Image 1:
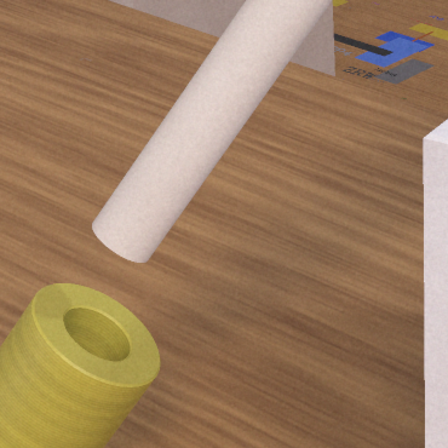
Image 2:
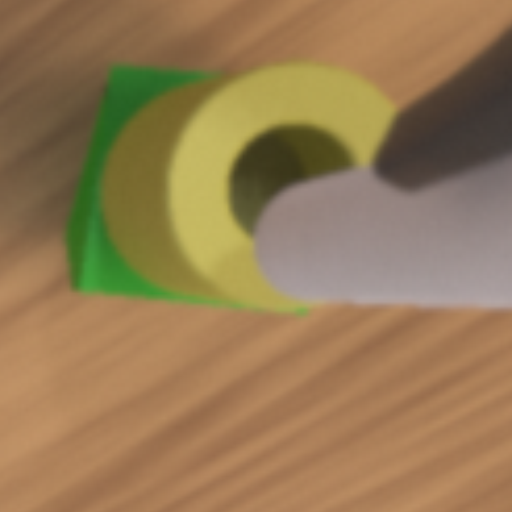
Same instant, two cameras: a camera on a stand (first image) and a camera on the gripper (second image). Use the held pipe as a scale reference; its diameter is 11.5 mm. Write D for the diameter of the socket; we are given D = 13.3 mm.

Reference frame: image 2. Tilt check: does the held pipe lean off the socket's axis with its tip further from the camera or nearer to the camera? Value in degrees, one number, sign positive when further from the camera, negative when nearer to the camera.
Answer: 7

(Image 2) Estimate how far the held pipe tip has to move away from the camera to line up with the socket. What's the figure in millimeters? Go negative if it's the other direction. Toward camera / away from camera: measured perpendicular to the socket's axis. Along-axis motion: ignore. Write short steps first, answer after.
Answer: Image 2: tip at (316, 241), socket at (292, 186)
Image 1: tip at (120, 241), socket at (98, 332)
Let g be the gap along the axis, d the offset away from image 2's camera, and s the offset downward in image 2
s ≈ 5.5 mm
In image 2 it looks 2.3 mm out along the axis: 0.29 g + 0.96 d - 0.04 s = 2.3
In image 1 it looks 15.2 mm out along the axis: 0.85 g - 0.52 d - 0.14 s = 15.2
Solving: g = 17.2 mm, d = -2.6 mm
Answer: 2.6

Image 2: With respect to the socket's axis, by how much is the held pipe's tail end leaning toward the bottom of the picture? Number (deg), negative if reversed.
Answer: -2

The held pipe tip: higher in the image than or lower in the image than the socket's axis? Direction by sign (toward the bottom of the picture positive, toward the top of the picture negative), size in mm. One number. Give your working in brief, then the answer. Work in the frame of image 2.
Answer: Tip at (316, 241), socket at (292, 186)
Gap along the axis ≈ 17.3 mm
Pushed straight in, it lands at (264, 239)
Its miss has a component of 52.7 px toward the bottom of the picture
Scale that way ≈ 9.64 px/mm
Offset = 52.7 / 9.64 = 5.5 mm
Answer: 5.5

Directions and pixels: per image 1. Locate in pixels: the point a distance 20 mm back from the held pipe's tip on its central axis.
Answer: (183, 151)

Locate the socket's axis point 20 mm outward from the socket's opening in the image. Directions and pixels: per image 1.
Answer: (155, 252)

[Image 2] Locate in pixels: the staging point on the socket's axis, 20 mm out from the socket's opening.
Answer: (357, 183)

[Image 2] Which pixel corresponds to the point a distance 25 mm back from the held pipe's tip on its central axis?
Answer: (373, 234)

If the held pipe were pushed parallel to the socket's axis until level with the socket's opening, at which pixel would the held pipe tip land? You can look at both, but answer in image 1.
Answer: (72, 311)

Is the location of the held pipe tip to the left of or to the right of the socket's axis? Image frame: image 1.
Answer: Left

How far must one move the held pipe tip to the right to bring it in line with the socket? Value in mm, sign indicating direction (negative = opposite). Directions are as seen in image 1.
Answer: 5.9
